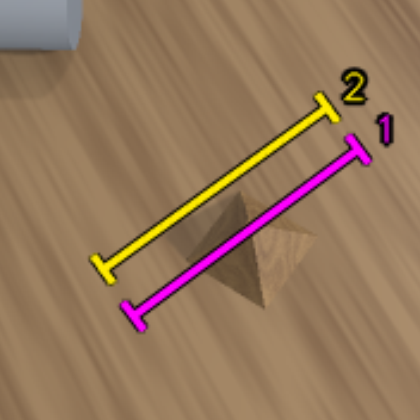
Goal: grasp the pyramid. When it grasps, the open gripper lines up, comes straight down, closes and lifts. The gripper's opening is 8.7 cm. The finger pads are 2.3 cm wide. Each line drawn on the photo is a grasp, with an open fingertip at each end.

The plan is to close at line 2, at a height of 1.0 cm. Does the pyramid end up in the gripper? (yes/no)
no
